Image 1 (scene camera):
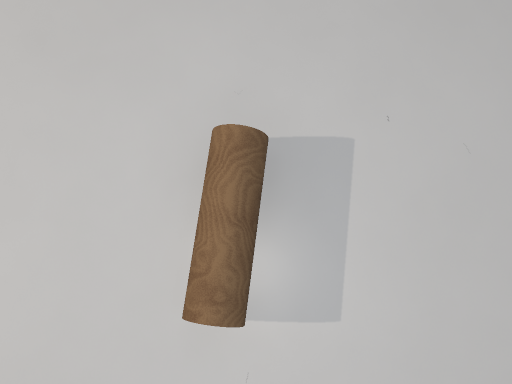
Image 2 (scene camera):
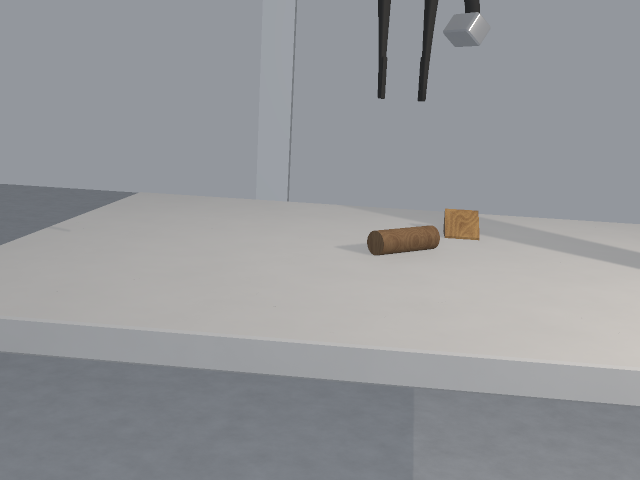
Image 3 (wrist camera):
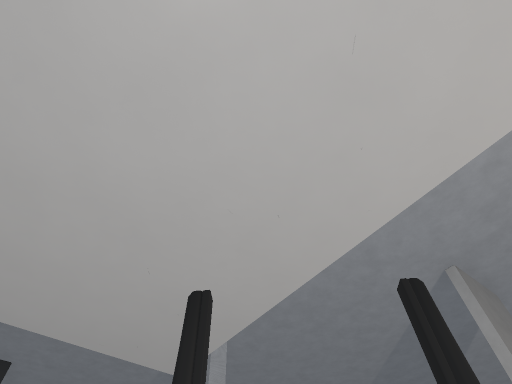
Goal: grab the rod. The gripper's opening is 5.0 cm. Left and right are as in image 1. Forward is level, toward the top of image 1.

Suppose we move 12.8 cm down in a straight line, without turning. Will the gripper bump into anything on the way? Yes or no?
No
